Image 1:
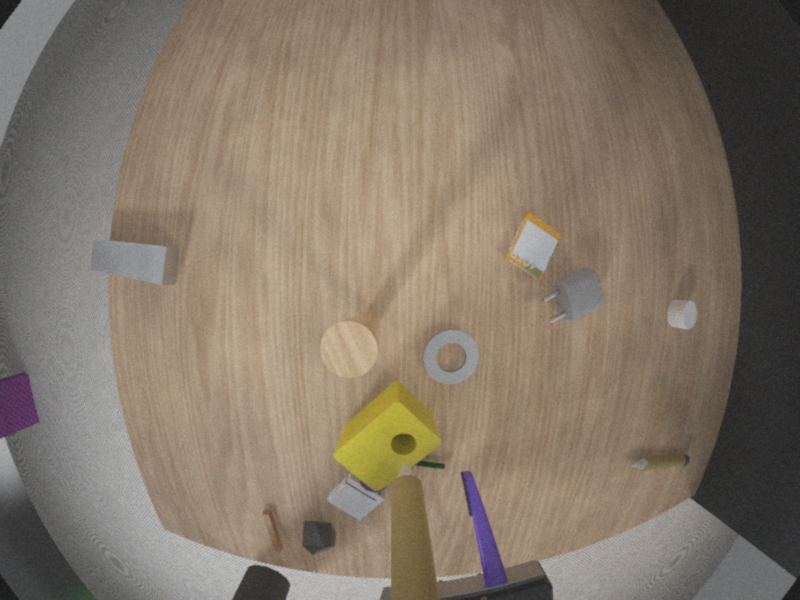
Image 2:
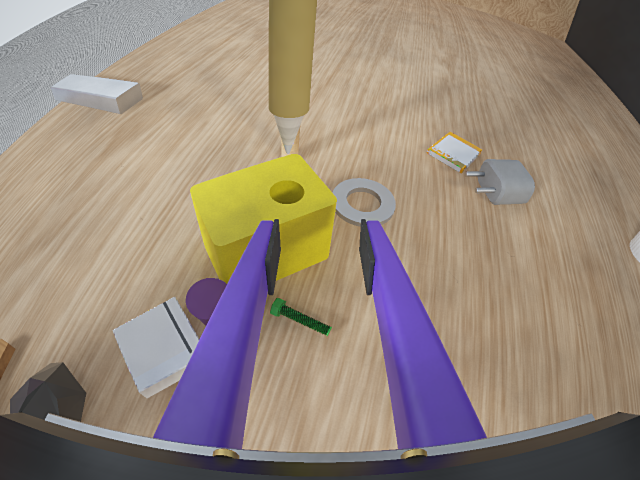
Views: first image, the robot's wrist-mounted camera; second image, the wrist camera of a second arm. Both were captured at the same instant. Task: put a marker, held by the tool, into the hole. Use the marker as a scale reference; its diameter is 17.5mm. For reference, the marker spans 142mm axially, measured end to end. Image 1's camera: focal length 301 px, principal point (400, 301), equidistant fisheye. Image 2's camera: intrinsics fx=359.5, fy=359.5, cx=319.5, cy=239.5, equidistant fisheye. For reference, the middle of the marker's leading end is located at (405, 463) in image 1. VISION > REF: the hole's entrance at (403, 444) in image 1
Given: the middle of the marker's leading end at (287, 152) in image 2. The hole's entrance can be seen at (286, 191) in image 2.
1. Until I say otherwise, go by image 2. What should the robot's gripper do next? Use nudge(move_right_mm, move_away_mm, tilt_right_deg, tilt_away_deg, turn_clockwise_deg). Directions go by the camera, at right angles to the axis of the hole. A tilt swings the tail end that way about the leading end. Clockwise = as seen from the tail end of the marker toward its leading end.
nudge(-0.3, 0.2, 0, 0, 0)
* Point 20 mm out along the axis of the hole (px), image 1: (404, 459)
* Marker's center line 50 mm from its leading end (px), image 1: (409, 516)
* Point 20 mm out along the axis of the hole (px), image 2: (287, 161)
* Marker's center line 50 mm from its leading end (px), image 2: (290, 53)
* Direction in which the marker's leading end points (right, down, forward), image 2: [-0.07, 0.63, 0.77]
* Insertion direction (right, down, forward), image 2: [-0.07, 0.64, 0.77]
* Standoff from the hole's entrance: 25 mm
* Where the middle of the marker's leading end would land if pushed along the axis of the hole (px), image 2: (287, 192)
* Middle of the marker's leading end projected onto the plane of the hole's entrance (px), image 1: (404, 444)
